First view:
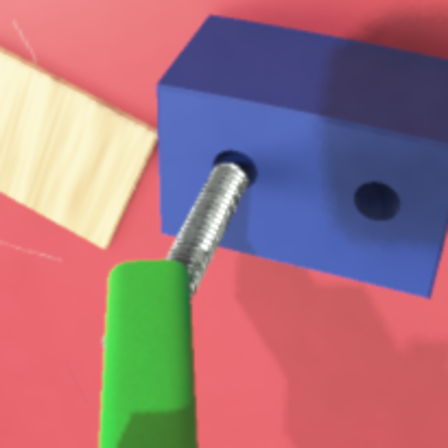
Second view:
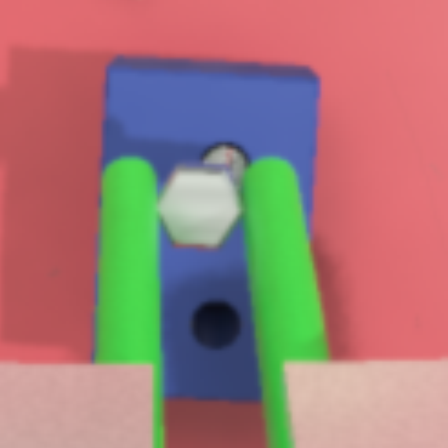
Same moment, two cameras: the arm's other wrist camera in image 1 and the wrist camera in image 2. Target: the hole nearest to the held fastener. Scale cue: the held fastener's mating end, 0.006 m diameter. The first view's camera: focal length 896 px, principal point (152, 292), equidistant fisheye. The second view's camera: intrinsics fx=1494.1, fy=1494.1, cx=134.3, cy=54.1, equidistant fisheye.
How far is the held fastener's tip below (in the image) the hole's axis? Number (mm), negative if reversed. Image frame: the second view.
-0.1
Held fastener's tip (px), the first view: (230, 176)
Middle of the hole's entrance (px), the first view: (235, 169)
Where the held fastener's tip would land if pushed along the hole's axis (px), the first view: (234, 169)
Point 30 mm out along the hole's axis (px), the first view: (166, 296)
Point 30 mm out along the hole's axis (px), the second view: (228, 202)
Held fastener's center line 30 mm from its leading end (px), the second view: (204, 199)
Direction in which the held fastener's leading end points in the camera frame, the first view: [0.38, -0.72, 0.59]
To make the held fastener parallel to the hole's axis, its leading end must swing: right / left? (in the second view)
Left
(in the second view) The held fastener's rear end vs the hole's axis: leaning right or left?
Left
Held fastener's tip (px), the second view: (225, 168)
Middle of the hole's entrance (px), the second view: (225, 167)
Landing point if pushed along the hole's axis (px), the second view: (225, 166)
